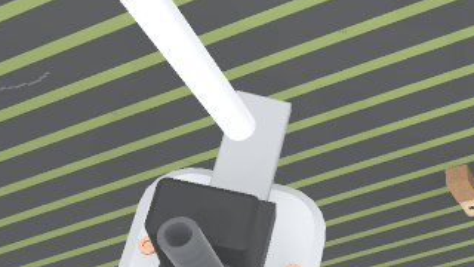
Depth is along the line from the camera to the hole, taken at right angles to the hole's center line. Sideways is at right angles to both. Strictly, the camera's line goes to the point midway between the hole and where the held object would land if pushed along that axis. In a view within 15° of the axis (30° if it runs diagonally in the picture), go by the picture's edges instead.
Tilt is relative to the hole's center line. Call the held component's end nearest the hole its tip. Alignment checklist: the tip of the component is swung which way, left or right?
right

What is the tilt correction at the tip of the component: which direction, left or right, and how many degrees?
Left, 8°

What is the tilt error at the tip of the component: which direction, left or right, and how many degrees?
Right, 8°

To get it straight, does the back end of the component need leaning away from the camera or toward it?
Away from the camera

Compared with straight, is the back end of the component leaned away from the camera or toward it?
Toward the camera

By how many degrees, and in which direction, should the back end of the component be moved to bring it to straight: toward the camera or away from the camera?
2°, away from the camera

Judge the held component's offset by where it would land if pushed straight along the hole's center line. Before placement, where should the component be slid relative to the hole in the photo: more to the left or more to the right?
It should be slid more to the left.

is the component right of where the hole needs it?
yes

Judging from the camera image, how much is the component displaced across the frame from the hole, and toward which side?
19 mm toward the right
